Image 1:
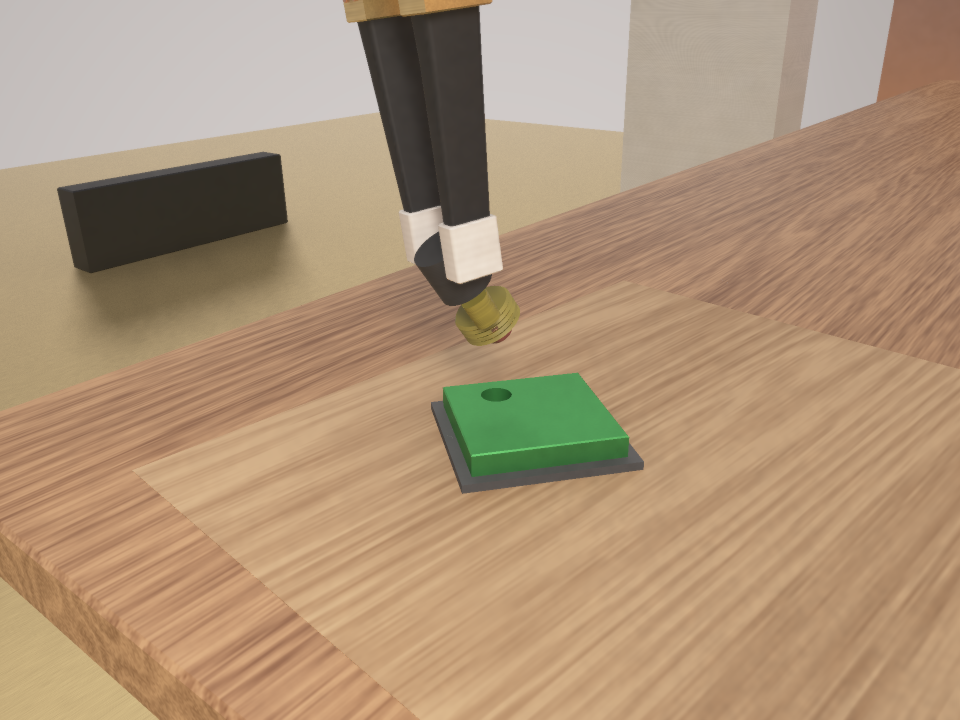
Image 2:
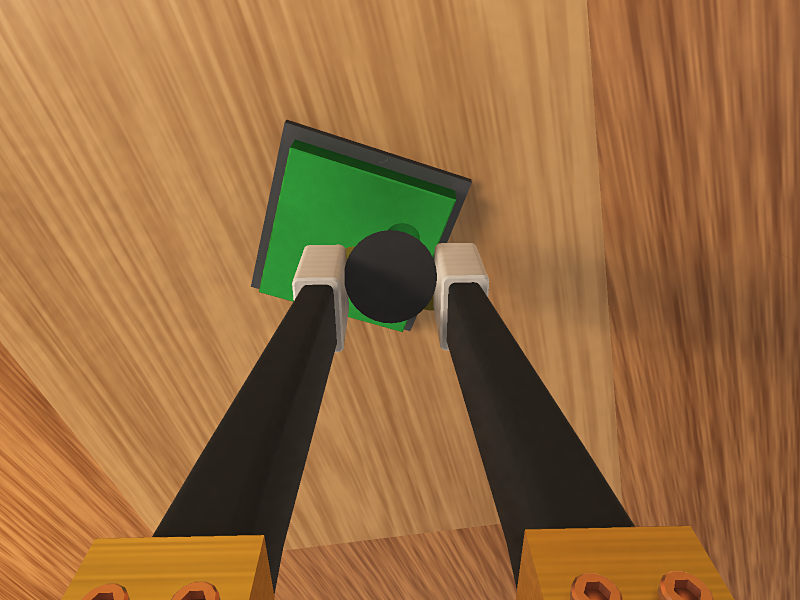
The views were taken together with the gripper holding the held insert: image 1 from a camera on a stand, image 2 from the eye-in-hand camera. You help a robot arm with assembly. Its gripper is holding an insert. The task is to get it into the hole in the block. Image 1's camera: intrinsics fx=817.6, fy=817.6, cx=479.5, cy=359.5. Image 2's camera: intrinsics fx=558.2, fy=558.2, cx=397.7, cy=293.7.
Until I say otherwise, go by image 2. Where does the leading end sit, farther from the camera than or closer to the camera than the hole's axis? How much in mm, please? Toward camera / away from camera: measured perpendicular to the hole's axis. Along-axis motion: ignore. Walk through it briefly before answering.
Image 2: leading end at (393, 280), hole at (402, 239)
Image 1: leading end at (500, 333), hole at (496, 394)
Let g be the gap along the axis, d the offset away from image 2's camera, and s the offset to the right in image 2
s ≈ -2.0 mm
In image 2 it looks 13.0 mm out along the axis: 0.46 g + 0.89 d + 0.01 s = 13.0
In image 1 it looks 23.7 mm out along the axis: 0.9 g + 0.2 d + 0.39 s = 23.7
Solving: g = 27.1 mm, d = 0.6 mm
Answer: Farther, 0.6 mm
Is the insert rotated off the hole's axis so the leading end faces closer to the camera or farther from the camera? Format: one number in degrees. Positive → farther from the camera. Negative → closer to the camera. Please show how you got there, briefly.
Leading end at (393, 280)
30 mm back along its center line: (391, 278)
If it were straight, that would be at (388, 338)
The difference has a component of 50.4 px closer to the camera
At about 3.13 px/mm, that's 50.4 / 3.13 = 16.1 mm
Its back end leans asin(16.1 / 30) = 32° that way, so its leading end points farther from the camera
Answer: 32
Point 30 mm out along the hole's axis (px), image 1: (495, 325)
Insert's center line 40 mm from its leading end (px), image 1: (447, 258)
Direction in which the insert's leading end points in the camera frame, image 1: [0.49, 0.67, 0.56]
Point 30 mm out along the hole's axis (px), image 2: (399, 283)
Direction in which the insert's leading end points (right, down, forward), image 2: [0.01, -0.01, 1.00]
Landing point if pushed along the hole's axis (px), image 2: (396, 240)
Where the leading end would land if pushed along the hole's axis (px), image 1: (500, 396)
